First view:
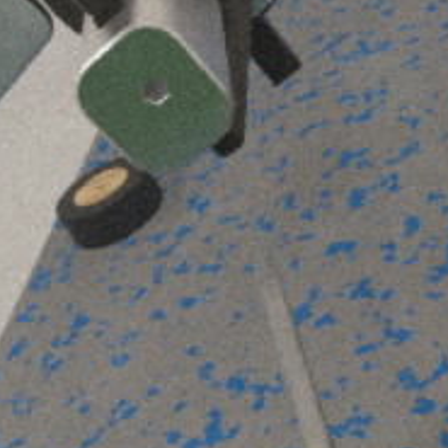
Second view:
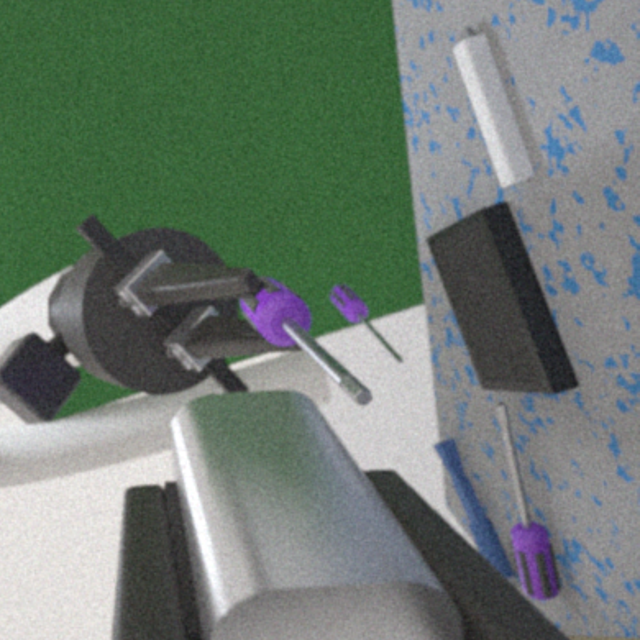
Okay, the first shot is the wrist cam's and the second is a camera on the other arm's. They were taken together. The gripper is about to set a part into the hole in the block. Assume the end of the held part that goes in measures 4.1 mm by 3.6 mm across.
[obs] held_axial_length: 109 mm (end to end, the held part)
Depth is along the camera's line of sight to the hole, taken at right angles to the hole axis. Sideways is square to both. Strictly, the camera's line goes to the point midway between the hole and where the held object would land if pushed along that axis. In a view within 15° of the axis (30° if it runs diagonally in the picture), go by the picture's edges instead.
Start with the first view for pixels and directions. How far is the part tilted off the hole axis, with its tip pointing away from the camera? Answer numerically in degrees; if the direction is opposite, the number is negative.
2

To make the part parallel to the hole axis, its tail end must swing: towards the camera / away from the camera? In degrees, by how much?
Away, 2°

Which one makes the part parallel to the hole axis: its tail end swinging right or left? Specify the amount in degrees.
Left, 4°

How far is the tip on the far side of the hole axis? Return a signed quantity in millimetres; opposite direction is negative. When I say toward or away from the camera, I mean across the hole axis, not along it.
25.0

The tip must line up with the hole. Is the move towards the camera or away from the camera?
Towards

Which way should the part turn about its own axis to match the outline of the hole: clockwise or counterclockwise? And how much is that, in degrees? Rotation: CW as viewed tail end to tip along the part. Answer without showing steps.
Counterclockwise, 15°

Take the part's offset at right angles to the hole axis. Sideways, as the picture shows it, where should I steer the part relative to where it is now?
Further left

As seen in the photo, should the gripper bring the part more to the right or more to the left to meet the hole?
It should bring it more to the left.

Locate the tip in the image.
(263, 259)

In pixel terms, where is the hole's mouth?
(155, 91)

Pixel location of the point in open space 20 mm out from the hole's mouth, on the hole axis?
(155, 141)

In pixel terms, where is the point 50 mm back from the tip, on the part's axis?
(316, 438)

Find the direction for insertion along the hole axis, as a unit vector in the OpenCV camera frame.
[-0.02, -0.64, 0.77]

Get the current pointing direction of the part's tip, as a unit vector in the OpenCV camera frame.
[-0.09, -0.60, 0.79]

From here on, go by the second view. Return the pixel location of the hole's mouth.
(237, 458)

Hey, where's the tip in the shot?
(364, 398)

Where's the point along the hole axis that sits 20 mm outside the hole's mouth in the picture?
(220, 411)

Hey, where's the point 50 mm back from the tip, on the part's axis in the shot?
(302, 338)

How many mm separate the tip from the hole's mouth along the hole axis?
20.1 mm

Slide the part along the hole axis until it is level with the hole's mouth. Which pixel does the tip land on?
(403, 443)

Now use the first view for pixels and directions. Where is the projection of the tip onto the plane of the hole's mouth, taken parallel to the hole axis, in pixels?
(254, 203)

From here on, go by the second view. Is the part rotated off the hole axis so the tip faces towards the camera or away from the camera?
Towards

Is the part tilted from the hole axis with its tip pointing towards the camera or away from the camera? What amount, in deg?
Towards, 4°
